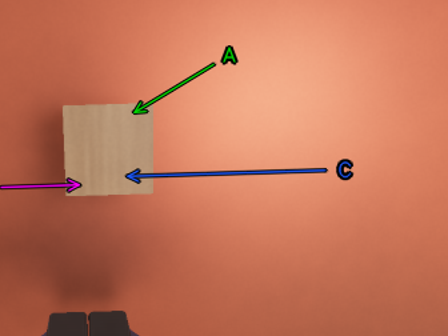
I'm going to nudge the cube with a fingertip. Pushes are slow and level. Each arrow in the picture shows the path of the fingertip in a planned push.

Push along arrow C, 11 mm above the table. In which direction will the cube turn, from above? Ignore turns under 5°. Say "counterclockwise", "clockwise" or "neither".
clockwise

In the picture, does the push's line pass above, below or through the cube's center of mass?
Below it

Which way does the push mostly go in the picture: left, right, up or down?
left

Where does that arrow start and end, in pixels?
From (325, 170) to (127, 176)
